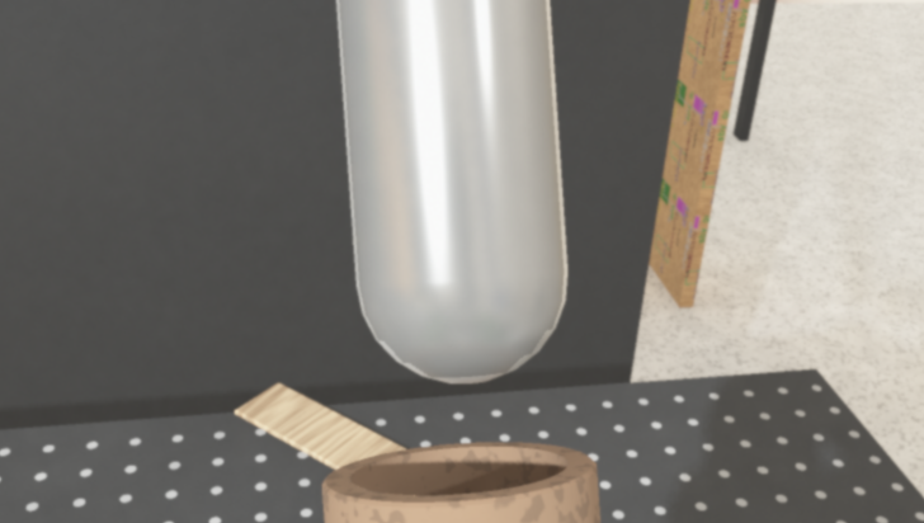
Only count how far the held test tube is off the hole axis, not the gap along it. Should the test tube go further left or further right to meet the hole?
left
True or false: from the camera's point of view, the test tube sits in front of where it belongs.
True
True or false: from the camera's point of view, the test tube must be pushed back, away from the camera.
True
